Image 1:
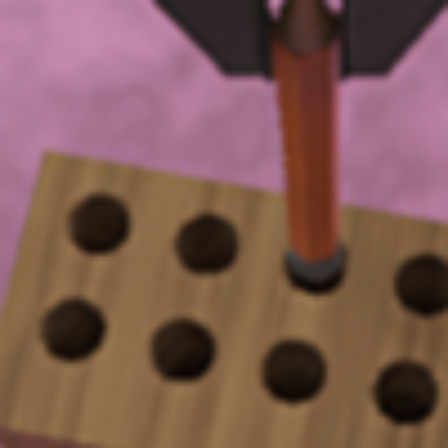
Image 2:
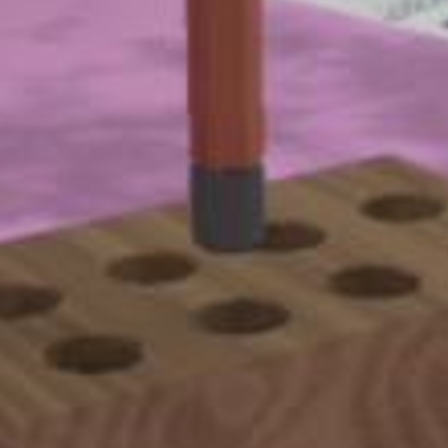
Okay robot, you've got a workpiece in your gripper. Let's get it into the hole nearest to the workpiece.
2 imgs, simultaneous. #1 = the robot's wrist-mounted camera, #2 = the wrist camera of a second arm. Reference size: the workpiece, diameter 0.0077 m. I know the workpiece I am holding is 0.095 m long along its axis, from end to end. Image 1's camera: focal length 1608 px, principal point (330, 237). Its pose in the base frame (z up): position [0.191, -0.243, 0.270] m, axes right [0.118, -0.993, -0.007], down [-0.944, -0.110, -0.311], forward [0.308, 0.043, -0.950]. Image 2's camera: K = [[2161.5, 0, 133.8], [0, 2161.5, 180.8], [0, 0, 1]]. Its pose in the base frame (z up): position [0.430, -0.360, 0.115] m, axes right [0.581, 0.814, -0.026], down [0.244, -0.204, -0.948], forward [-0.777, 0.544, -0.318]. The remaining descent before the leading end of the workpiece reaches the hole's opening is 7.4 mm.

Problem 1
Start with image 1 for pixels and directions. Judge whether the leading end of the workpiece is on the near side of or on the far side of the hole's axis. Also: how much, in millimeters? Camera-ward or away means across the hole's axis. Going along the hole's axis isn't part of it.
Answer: near side, 1.3 mm

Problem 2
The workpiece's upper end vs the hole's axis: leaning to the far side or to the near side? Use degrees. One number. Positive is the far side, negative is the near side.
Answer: 0
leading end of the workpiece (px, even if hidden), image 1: (315, 258)
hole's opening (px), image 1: (316, 264)
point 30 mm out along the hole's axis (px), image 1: (313, 200)
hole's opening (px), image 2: (237, 314)
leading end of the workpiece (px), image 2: (228, 245)
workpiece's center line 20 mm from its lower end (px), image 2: (225, 59)
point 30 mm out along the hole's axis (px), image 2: (234, 36)
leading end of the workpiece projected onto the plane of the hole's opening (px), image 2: (229, 311)
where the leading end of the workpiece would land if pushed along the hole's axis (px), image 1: (316, 272)
